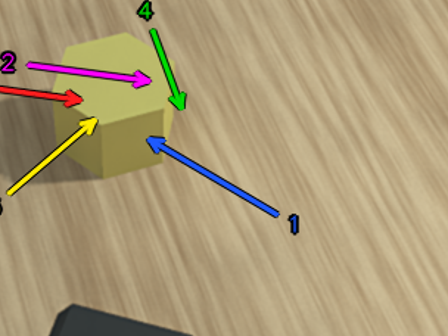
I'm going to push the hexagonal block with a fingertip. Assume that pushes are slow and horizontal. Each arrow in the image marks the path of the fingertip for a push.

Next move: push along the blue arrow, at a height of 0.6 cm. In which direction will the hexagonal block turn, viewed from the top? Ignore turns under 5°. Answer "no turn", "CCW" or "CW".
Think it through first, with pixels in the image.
The push goes from (276, 214) to (150, 139).
In the image, it goes mostly left.
The center of mass is at (114, 105). Projected to the push's height, it's at (115, 118).
The push's line passes through the center of mass.
Pushing left, through the center of mass, slides it with almost no turn.
Answer: no turn
